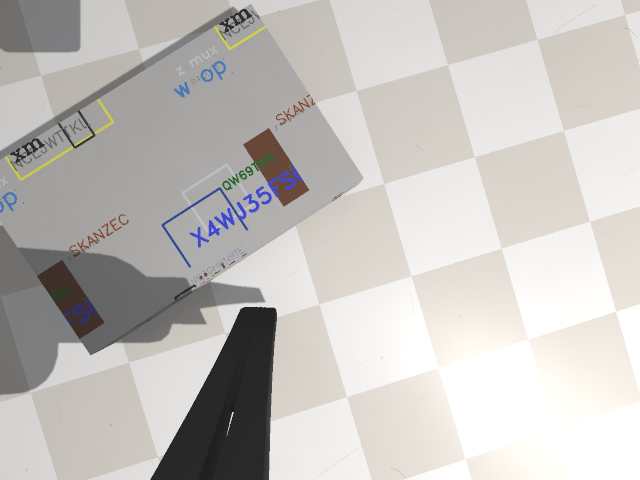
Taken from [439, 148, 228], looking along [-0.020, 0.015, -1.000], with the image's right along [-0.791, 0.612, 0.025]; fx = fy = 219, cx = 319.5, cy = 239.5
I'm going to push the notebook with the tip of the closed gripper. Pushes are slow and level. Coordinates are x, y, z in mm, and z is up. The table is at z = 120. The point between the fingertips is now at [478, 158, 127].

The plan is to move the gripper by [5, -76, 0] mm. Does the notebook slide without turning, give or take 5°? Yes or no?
No

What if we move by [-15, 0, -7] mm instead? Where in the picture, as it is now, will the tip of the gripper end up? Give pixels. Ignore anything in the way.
[288, 286]

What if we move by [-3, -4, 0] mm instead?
[259, 298]

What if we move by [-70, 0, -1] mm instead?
[379, 217]
